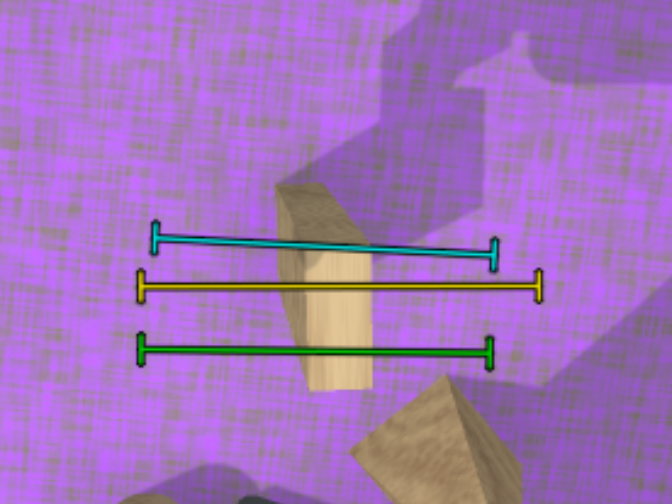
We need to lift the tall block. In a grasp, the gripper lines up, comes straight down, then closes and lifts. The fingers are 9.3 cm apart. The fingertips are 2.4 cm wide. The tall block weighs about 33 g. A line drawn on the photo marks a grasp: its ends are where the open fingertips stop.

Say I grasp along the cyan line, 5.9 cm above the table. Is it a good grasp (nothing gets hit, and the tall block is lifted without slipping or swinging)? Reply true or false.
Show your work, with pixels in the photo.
Open fingertips: (155, 238) and (494, 255)
Way in: clear.
The fingers overlap it by 4.1 cm from their tips.
Width at the pads: 1.6 cm
Once gripped, the pads press on it head-on.
Weight: about 33 g
Center of mass: (316, 270), 1.0 cm horizontally from the middle of where it's gripped
The pads can hold that.
Answer: true
